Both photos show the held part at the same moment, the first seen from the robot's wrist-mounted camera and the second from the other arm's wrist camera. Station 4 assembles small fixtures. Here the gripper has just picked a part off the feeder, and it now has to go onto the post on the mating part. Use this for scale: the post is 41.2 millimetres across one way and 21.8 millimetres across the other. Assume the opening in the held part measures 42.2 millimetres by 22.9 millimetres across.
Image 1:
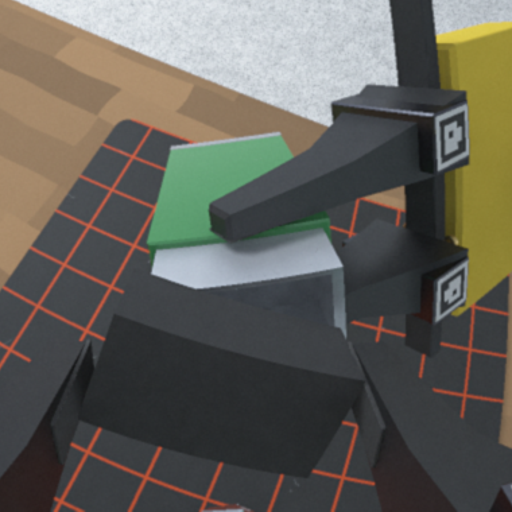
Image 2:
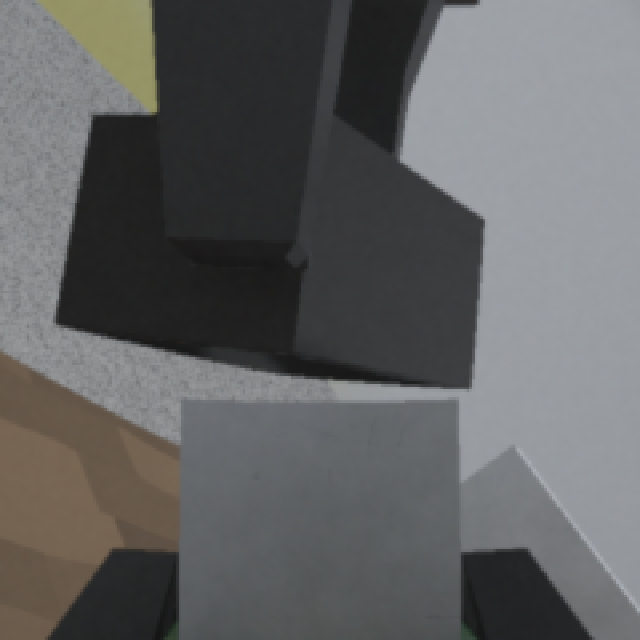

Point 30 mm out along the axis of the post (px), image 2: (319, 115)
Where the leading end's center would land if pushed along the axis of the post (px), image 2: (286, 402)
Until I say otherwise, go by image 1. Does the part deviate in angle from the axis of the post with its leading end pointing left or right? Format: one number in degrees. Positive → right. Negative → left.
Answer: 1
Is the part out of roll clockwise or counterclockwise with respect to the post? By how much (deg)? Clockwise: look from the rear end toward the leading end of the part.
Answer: Clockwise, 27 degrees
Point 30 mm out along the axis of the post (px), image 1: (264, 418)
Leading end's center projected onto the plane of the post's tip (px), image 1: (218, 340)
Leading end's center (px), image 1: (219, 350)
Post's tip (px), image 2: (320, 402)
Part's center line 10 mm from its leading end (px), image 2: (297, 277)
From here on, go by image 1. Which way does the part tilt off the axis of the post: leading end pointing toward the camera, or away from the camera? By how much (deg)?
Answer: Away, 7 degrees
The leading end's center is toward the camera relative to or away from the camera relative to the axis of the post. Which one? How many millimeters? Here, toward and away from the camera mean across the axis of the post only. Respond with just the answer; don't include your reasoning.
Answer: Away, 3.9 mm
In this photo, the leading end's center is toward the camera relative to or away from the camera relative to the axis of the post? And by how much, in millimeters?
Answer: Away, 3.9 mm
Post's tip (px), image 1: (251, 323)
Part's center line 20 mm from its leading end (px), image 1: (218, 404)
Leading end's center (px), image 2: (286, 367)
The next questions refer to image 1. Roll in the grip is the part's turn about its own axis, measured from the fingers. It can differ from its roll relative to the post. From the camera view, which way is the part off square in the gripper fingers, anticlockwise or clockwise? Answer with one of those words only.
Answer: clockwise
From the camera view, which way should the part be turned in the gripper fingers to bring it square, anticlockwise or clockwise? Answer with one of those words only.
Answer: anticlockwise
